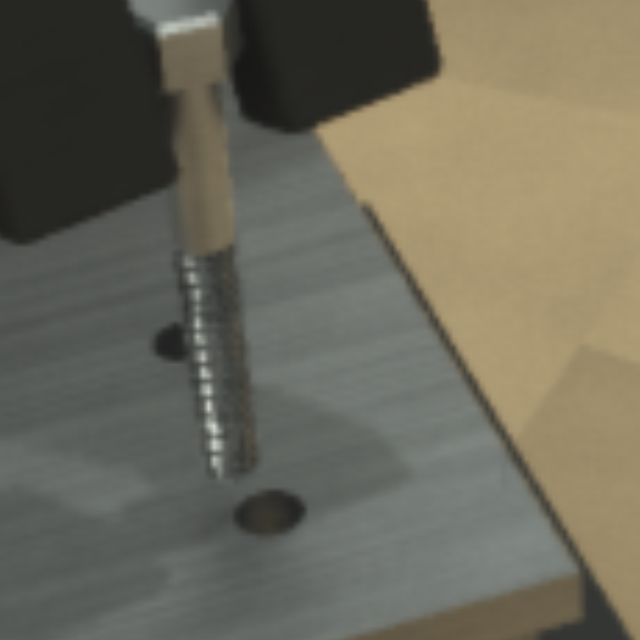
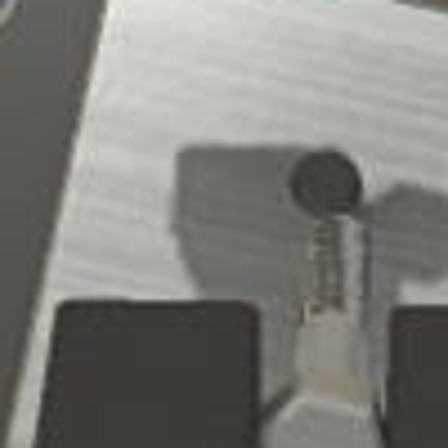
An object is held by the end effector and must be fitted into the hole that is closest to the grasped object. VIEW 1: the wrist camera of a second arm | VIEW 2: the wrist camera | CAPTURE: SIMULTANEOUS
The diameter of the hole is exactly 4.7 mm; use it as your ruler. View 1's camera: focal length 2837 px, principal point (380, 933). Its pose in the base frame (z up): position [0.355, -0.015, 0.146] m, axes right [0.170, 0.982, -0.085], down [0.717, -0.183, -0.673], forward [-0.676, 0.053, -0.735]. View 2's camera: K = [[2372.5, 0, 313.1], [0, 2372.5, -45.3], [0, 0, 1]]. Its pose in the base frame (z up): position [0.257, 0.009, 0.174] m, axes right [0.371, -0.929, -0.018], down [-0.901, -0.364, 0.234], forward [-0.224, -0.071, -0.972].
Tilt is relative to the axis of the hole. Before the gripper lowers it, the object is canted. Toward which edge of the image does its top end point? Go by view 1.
Right

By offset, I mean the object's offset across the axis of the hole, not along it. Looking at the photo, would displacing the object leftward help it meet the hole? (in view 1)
No

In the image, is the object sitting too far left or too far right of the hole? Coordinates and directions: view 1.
Left

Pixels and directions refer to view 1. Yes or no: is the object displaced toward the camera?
No

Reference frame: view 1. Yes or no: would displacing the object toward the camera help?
Yes

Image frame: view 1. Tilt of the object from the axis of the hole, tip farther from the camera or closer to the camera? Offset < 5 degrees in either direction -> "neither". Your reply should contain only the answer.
neither
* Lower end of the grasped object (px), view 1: (230, 463)
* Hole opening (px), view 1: (269, 513)
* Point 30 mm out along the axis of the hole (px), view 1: (209, 102)
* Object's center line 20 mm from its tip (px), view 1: (199, 199)
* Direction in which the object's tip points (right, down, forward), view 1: [0.05, 0.66, 0.75]
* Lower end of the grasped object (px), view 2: (339, 243)
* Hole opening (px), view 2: (326, 184)
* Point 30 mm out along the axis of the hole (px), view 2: (318, 374)
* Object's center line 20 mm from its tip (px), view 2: (329, 360)
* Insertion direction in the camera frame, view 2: [0.02, -0.23, 0.97]
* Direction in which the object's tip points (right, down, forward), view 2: [0.04, -0.20, 0.98]
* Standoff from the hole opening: 0.25 cm
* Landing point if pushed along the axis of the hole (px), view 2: (339, 229)
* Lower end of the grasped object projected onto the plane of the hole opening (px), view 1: (235, 494)
